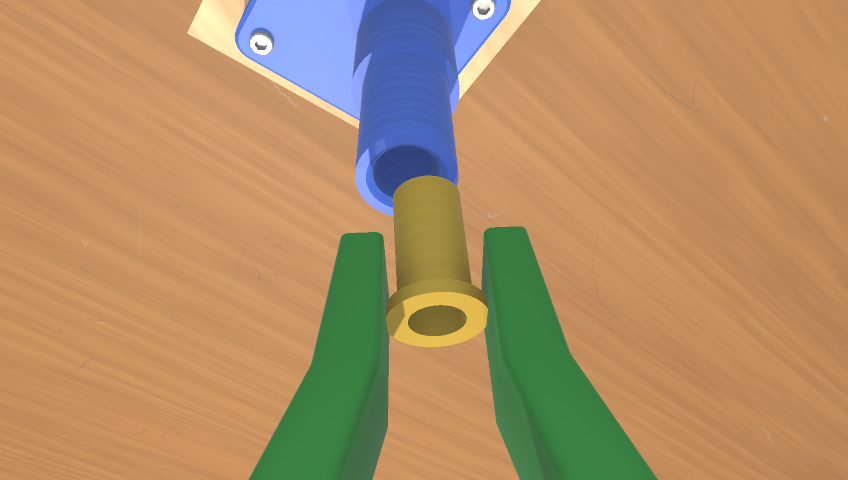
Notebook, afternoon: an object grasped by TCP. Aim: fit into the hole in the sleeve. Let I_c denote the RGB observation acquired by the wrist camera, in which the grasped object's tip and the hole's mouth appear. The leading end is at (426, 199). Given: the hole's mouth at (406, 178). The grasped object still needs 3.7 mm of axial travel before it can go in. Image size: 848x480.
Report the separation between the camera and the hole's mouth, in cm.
10.3 cm

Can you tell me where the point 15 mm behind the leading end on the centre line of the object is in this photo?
(433, 278)

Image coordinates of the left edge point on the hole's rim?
(373, 179)

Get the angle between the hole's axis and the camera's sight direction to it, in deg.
37

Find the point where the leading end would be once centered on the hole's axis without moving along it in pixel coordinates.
(407, 192)

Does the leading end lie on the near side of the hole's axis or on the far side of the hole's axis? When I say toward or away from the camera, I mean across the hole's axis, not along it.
Far side

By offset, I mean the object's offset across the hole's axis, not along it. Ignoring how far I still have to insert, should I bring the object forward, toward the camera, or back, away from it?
I should bring it forward.

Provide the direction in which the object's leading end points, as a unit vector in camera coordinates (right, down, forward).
[-0.06, -0.78, 0.62]

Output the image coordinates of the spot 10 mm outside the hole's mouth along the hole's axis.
(407, 219)

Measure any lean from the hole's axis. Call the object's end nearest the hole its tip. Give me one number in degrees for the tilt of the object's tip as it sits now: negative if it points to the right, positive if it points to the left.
+2°

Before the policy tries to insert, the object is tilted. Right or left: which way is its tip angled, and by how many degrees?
Left, 2 degrees

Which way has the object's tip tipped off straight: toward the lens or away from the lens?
Toward the lens, by 10°.

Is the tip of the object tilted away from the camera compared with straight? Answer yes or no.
no

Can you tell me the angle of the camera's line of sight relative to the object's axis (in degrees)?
48

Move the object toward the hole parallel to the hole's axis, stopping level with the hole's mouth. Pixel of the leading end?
(425, 184)
